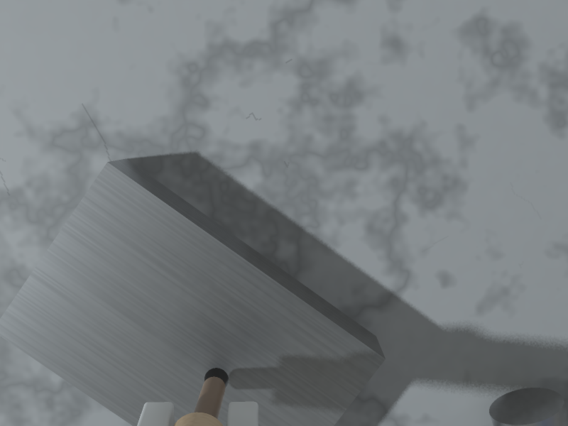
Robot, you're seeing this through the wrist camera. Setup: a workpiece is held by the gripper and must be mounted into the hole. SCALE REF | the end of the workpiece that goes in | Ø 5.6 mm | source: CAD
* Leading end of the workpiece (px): (214, 387)
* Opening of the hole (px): (216, 379)
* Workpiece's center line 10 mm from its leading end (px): (209, 405)
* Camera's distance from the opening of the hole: 16.8 cm
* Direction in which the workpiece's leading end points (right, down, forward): [0.01, -0.13, 0.99]
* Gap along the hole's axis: 5.2 mm
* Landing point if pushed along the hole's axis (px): (216, 379)
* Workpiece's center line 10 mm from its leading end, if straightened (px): (208, 405)
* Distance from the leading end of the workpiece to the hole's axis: 0.0 mm
